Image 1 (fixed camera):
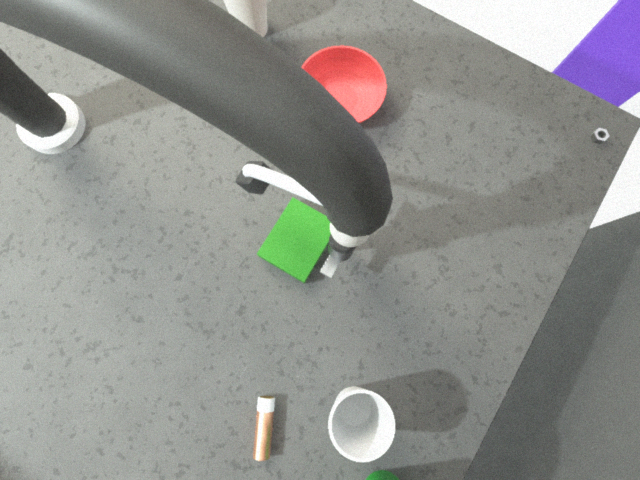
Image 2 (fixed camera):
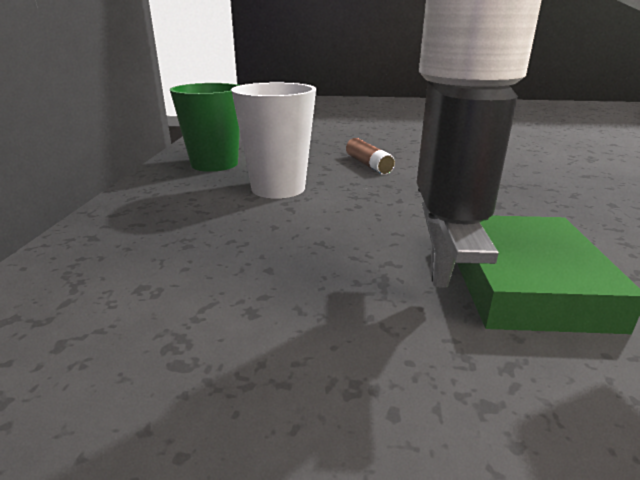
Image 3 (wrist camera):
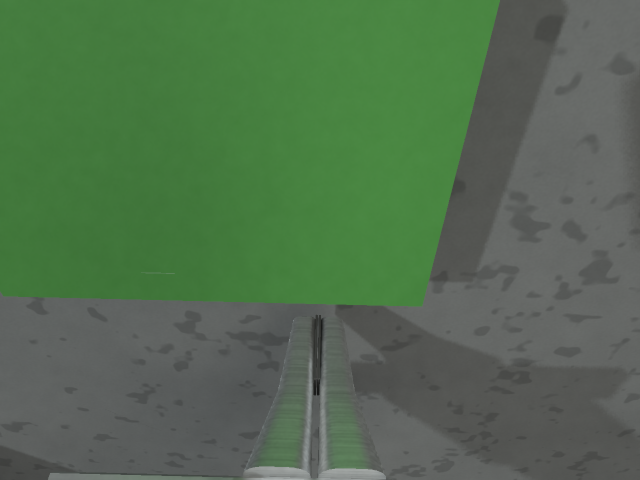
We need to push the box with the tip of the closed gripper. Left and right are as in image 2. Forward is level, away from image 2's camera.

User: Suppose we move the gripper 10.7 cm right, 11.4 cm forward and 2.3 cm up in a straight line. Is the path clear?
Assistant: No.
